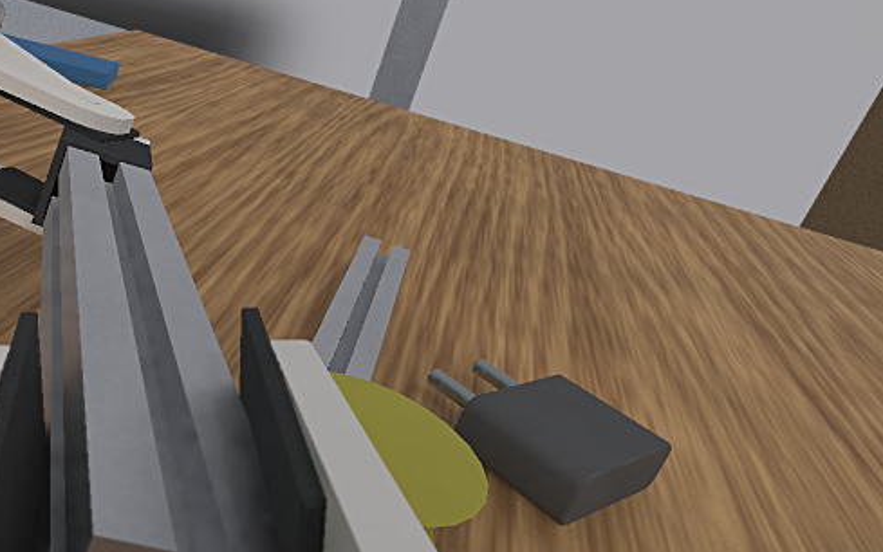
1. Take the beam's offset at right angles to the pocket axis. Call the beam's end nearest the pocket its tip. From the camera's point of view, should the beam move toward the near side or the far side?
Toward the far side.

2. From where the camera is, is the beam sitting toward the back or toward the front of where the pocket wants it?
front

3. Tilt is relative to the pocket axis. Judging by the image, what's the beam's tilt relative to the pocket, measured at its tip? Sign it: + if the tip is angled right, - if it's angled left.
-5°

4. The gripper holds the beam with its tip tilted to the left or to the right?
The tip is tilted to the left.

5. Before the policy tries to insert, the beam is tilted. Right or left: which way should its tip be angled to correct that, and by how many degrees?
Right, 5 degrees

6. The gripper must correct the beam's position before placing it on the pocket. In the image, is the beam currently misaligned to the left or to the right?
To the right

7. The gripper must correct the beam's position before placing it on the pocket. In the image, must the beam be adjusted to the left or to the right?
To the left

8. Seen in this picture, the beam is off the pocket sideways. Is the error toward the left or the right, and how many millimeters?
Toward the right, 1.0 mm

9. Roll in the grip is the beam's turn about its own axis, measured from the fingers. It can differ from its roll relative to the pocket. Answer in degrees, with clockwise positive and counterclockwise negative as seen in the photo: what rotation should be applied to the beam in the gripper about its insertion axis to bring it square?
-20°

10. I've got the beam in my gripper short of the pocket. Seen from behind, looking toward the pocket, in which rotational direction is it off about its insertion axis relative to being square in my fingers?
Clockwise

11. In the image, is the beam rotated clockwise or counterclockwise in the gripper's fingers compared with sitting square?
clockwise
